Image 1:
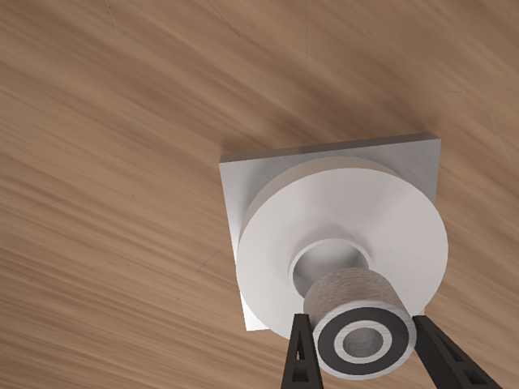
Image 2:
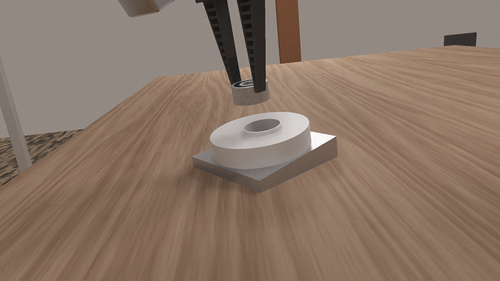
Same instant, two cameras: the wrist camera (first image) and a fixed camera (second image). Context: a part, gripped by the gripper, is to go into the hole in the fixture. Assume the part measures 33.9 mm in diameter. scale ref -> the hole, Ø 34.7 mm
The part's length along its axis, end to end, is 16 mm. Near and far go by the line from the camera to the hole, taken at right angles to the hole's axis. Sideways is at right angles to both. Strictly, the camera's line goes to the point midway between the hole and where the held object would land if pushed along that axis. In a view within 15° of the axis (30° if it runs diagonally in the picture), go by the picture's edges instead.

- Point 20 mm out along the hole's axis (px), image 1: (341, 306)

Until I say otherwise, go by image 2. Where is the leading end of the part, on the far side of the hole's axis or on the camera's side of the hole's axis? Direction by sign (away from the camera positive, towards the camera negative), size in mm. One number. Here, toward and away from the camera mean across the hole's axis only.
-2.6

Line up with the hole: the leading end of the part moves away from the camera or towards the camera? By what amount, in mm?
Away, 2.6 mm
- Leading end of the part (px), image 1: (349, 306)
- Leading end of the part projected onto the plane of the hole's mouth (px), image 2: (256, 126)
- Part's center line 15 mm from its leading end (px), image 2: (249, 84)
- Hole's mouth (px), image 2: (262, 125)
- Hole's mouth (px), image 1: (330, 275)
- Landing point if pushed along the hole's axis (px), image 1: (333, 264)
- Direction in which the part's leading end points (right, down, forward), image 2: [0.17, 0.92, 0.35]
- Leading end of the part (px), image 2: (252, 100)
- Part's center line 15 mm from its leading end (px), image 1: (361, 339)
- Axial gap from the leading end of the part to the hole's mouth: 26.7 mm

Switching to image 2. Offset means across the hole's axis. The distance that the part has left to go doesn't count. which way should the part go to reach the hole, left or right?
right

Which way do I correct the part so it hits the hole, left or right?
right
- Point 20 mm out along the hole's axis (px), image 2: (258, 105)
